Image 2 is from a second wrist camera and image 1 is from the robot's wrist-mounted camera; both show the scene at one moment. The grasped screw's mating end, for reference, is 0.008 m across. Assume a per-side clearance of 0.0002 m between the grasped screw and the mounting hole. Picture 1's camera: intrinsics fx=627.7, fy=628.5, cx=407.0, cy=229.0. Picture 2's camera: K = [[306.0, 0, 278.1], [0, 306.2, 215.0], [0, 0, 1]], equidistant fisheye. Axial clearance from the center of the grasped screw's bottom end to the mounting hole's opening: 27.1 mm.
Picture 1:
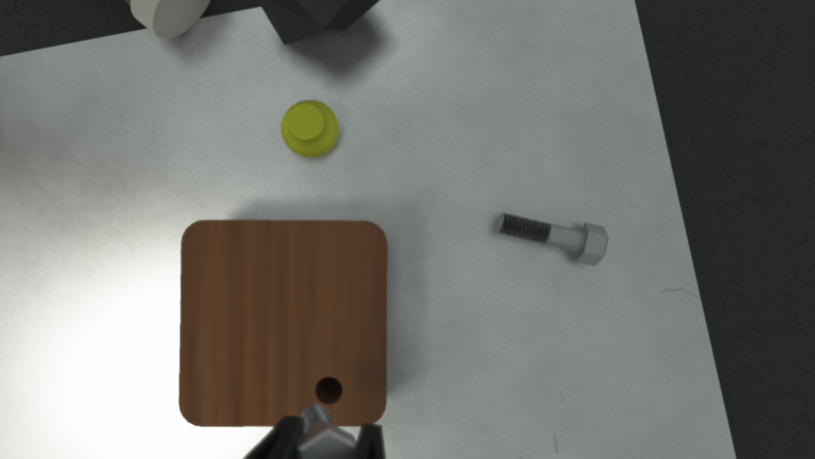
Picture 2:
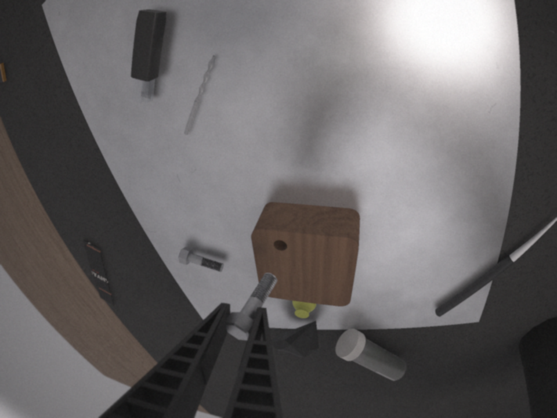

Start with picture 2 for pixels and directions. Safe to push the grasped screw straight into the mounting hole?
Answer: Not yet. Swing the grasped screw's back end 10° to the right and 3° toward the viewer, pivoting on its tip. Shift the grasped screw 0.7 mm to the left and 1.8 mm away from the viewer. Then slide it straight in.
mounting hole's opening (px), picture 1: (328, 390)
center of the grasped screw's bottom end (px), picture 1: (314, 418)
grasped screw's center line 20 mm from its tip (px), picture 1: (321, 440)
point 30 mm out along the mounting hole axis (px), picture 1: (318, 415)
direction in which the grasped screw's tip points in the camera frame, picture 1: [-0.22, 0.03, 0.97]
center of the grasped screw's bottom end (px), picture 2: (270, 277)
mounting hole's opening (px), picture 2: (280, 245)
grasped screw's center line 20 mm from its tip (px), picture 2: (253, 305)
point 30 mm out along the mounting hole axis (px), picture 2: (267, 283)
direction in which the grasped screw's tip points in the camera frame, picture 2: [0.41, -0.57, 0.71]
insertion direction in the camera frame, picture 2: [0.23, -0.59, 0.77]
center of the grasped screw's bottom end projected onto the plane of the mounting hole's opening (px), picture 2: (282, 243)
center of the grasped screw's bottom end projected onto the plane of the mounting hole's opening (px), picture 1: (324, 395)
